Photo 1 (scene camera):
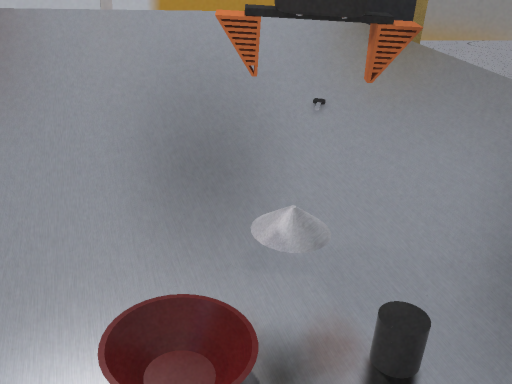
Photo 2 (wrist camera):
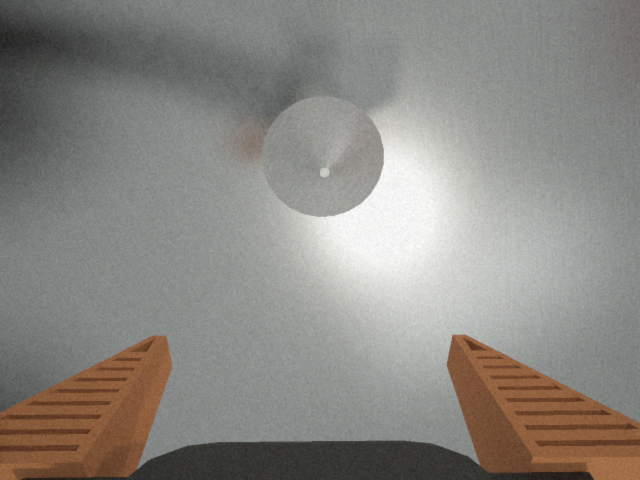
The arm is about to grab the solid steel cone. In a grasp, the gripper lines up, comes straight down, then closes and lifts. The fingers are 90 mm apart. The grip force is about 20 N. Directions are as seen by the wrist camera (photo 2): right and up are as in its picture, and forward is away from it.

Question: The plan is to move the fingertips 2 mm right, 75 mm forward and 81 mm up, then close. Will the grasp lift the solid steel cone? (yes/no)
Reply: no

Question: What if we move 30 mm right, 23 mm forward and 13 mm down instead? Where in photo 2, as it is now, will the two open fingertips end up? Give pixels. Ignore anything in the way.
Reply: [272, 368] and [508, 366]

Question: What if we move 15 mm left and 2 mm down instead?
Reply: [121, 358] and [402, 357]
